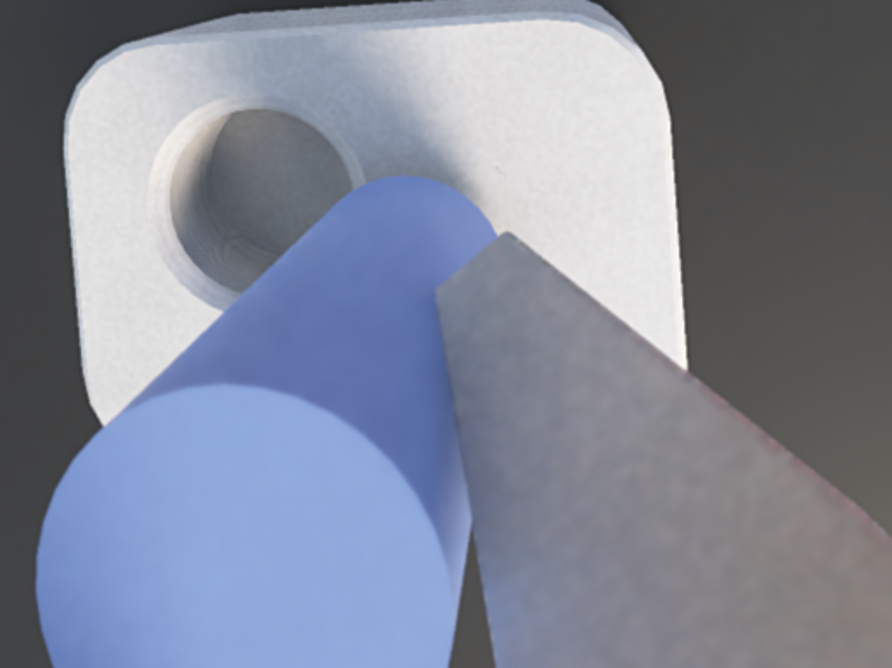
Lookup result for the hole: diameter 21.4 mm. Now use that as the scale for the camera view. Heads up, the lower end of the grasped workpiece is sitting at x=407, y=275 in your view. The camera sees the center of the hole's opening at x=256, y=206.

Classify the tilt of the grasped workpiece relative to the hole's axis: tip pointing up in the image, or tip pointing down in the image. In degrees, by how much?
3° down
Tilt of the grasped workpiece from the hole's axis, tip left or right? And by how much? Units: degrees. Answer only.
0°
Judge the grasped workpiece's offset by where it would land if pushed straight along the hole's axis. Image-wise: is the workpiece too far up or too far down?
Too far down
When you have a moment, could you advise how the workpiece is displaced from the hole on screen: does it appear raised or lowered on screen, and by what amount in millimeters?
Lowered, 6 mm
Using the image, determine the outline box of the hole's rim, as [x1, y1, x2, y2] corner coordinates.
[164, 111, 351, 301]
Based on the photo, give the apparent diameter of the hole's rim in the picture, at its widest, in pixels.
193
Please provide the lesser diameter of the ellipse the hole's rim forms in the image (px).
183
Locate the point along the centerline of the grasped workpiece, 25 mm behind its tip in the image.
x=374, y=337
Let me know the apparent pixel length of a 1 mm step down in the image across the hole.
8.9
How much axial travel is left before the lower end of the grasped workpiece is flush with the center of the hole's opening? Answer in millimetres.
4 mm
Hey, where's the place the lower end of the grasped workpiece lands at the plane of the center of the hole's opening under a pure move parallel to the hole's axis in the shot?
x=410, y=266
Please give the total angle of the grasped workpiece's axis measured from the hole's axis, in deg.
3
